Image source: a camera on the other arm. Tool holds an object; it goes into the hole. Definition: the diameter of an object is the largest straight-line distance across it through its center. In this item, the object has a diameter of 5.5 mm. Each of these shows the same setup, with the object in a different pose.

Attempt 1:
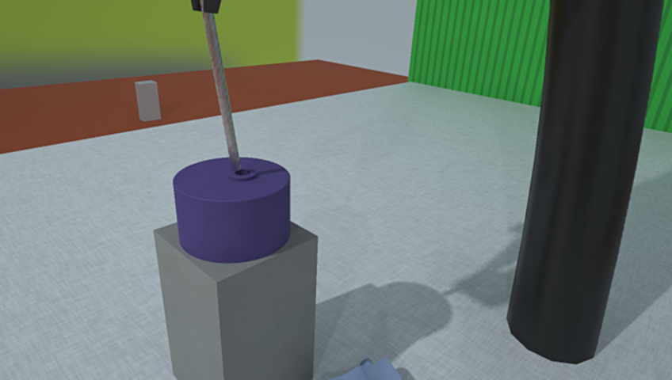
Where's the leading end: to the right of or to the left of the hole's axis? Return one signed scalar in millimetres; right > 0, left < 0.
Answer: -3.4

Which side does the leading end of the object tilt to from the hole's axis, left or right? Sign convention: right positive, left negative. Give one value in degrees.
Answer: 7

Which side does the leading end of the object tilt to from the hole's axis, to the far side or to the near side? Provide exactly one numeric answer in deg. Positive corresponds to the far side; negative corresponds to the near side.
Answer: 3
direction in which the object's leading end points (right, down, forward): [0.06, 0.88, 0.48]

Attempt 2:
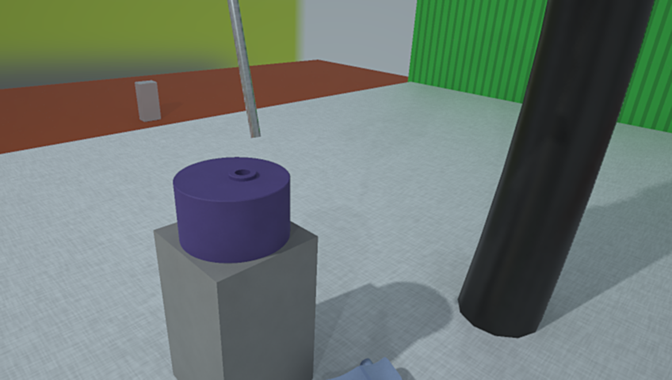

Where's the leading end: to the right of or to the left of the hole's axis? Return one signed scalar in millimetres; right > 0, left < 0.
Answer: 7.9

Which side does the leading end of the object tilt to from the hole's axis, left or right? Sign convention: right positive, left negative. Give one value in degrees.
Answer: 8

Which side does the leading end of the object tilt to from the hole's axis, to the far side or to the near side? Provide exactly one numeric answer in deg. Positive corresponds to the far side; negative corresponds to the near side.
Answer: -13
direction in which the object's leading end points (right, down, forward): [0.13, 0.97, 0.22]

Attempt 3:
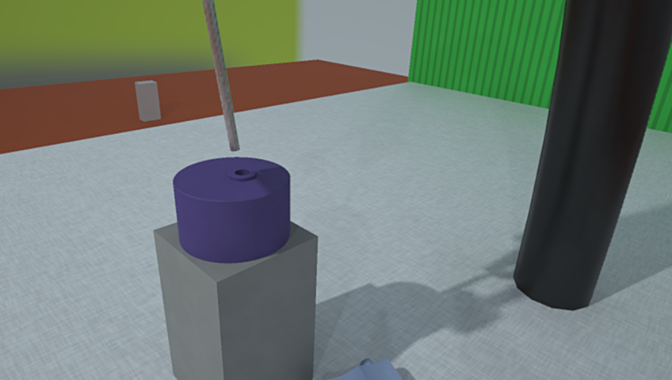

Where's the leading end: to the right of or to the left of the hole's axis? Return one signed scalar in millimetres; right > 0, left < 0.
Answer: -3.6

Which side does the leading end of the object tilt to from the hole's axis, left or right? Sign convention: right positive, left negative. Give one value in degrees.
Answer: 7

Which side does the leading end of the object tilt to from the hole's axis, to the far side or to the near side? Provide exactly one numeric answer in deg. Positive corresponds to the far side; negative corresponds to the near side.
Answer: 4
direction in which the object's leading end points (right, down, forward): [0.06, 0.87, 0.49]
